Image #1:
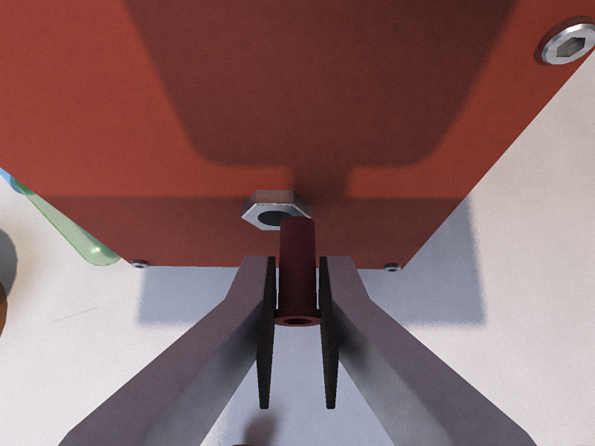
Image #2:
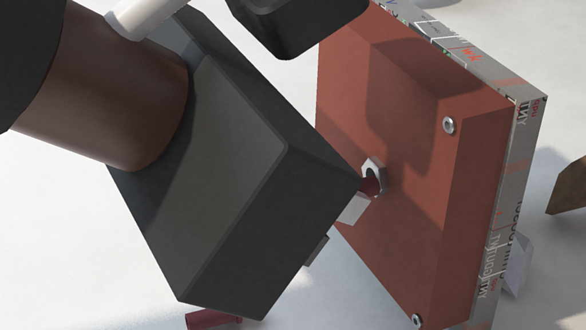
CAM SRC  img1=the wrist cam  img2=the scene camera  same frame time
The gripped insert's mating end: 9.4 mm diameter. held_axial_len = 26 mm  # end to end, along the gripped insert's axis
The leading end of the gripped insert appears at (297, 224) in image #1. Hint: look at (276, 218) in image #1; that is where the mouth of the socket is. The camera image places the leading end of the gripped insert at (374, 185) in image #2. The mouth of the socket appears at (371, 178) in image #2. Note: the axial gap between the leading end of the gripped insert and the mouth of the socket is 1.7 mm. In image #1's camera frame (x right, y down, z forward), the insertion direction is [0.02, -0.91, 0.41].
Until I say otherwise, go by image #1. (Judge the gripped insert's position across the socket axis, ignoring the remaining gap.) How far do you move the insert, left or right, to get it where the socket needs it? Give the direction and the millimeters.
6 mm left

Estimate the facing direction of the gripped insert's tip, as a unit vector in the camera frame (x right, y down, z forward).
[0.00, -0.90, 0.44]

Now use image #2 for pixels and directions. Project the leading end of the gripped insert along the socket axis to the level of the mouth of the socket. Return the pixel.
(377, 184)

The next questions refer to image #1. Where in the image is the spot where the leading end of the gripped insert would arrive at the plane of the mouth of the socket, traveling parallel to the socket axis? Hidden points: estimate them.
(297, 218)

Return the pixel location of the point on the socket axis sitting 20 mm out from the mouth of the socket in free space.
(272, 291)

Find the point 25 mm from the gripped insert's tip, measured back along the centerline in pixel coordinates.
(297, 318)

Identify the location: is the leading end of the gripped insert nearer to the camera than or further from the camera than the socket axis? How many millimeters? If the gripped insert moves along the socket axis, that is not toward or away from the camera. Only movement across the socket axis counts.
Nearer, 1 mm

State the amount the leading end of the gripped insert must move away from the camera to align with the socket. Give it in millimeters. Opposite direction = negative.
1

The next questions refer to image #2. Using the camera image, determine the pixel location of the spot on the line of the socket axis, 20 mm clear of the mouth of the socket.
(332, 188)

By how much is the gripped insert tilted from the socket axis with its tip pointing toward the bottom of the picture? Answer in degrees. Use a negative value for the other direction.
1

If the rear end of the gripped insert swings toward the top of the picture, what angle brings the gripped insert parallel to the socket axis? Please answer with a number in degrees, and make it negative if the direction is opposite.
-1
